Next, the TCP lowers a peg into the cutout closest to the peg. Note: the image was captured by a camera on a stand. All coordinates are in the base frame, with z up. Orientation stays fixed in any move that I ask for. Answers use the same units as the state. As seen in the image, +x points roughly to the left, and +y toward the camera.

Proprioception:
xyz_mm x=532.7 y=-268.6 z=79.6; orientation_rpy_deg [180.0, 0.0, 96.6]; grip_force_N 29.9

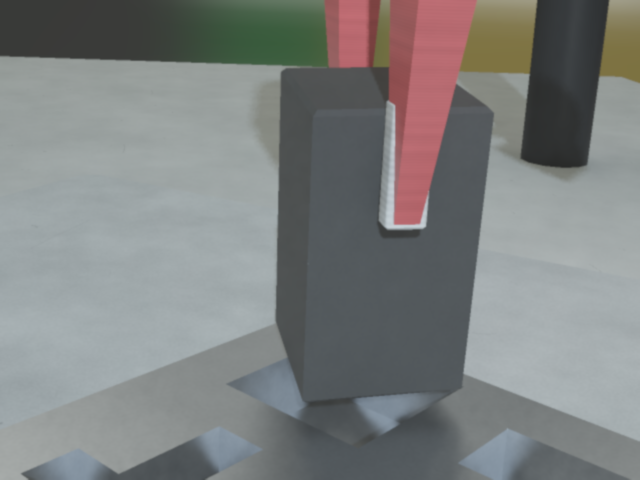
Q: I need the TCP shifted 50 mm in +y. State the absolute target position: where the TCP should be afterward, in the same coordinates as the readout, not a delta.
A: x=532.7 y=-218.6 z=79.6
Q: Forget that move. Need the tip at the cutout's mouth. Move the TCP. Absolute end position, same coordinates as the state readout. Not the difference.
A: x=537.0 y=-265.0 z=73.8
